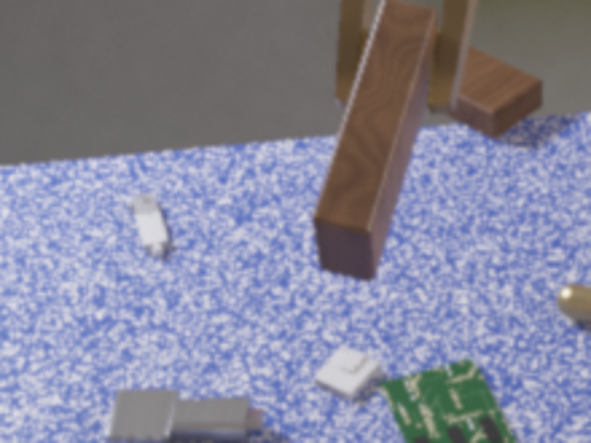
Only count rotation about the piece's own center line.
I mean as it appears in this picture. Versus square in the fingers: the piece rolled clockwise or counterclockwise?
clockwise
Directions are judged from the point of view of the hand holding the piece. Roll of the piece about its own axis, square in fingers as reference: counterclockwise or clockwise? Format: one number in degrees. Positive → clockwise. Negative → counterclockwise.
-9
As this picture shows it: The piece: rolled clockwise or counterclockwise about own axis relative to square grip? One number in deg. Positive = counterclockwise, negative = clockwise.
-9
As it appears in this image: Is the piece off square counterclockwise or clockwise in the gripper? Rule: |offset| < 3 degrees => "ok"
clockwise
